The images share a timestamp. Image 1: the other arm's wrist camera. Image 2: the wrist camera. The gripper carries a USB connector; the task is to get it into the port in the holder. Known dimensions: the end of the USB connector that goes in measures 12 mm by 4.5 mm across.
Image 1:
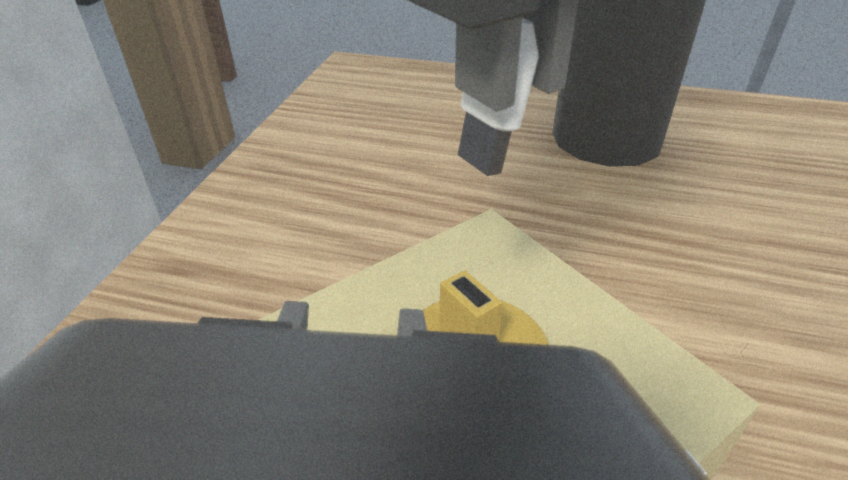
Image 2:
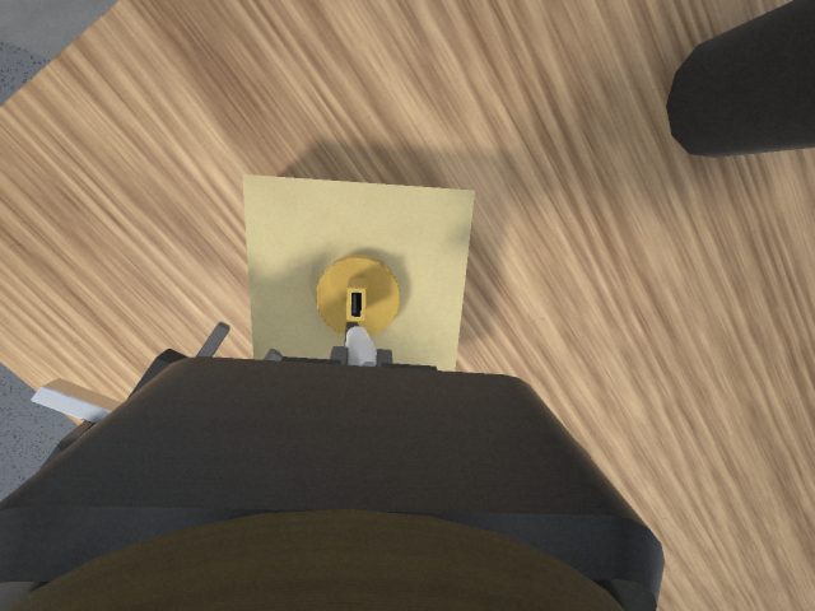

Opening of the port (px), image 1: (470, 291)
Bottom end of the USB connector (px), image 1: (478, 164)
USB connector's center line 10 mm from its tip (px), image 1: (487, 125)
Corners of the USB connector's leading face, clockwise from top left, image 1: (456, 155), (470, 153), (501, 174), (487, 176)
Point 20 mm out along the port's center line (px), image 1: (474, 238)
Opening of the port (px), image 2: (356, 304)
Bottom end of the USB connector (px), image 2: (350, 336)
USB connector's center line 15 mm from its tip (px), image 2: (357, 352)
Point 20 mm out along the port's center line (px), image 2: (354, 317)
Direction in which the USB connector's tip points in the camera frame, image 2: [-0.29, -0.28, 0.92]
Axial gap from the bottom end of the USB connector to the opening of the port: 43.1 mm
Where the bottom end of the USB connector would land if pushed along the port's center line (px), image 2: (356, 304)
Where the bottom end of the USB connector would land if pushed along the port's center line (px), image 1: (470, 291)
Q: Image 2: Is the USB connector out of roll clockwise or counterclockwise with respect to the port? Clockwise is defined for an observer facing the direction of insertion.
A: Clockwise
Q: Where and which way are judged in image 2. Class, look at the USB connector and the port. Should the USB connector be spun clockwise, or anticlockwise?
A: anticlockwise
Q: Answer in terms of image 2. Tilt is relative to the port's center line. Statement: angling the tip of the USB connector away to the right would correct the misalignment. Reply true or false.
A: true
